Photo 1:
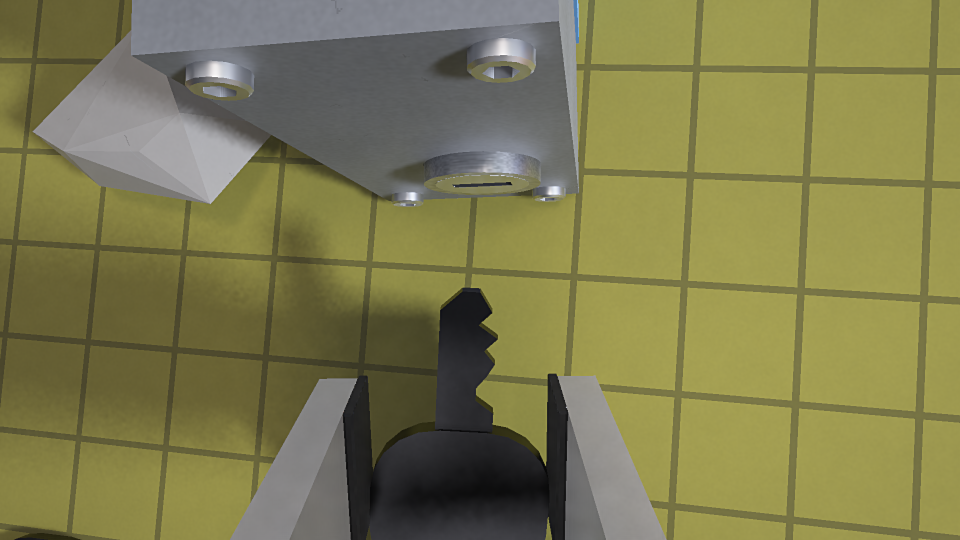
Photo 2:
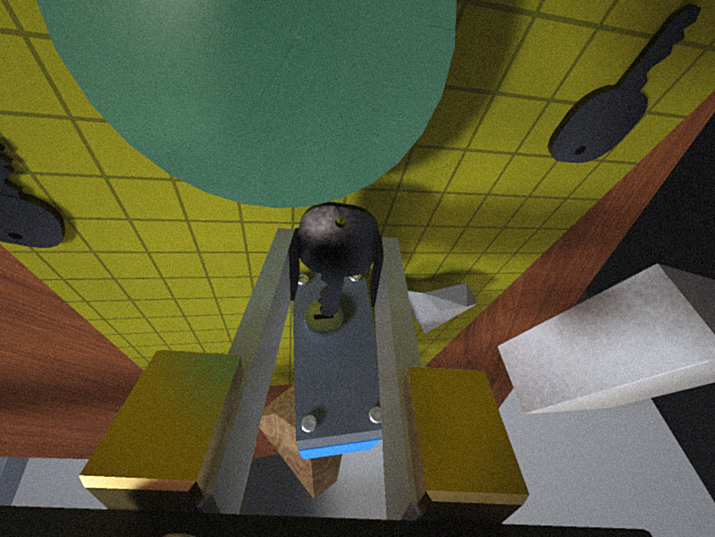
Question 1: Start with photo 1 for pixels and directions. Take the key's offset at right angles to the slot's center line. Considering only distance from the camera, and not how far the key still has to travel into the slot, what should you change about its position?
Move it farther from the camera
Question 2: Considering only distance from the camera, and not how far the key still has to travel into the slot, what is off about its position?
It is too close to the camera
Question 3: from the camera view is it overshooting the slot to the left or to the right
to the left
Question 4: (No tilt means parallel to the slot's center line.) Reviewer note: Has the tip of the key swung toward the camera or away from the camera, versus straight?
The tip has swung 19° toward the camera.
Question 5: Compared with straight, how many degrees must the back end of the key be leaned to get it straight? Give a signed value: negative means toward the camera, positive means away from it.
-19°
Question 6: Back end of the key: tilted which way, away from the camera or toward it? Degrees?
Away from the camera, 19°
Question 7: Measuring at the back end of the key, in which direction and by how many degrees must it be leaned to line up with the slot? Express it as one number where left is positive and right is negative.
-4°
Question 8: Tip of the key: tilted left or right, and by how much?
Right by 4°
